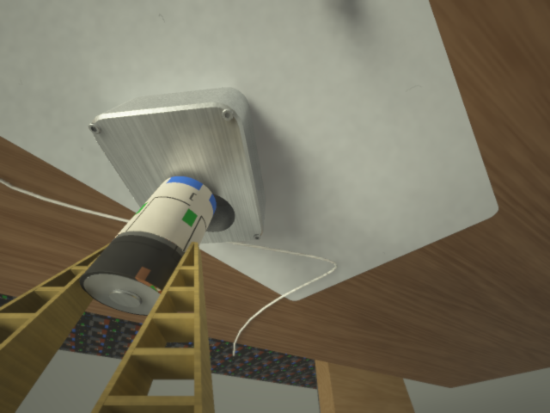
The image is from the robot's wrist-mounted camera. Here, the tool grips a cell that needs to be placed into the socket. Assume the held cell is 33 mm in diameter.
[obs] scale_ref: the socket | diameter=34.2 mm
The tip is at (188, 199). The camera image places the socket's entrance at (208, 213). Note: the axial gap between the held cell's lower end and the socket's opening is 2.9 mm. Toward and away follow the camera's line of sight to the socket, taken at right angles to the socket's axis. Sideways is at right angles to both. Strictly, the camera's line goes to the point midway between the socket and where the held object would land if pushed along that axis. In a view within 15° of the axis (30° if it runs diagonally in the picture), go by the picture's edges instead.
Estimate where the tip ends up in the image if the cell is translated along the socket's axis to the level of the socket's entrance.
(190, 196)

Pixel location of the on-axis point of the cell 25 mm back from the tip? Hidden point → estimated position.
(169, 229)

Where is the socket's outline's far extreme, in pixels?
(200, 229)

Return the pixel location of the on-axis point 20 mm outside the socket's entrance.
(199, 236)

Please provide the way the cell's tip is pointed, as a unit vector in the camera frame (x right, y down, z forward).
[0.07, -0.64, 0.77]

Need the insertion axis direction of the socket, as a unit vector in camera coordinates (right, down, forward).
[0.00, -0.64, 0.77]

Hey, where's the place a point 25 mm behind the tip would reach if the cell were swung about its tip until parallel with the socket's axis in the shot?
(173, 229)

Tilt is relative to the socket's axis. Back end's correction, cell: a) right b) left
a

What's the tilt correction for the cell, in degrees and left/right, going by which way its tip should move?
3° left

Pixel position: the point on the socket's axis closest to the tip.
(207, 216)

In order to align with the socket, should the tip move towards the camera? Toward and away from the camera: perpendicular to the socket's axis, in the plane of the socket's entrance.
No
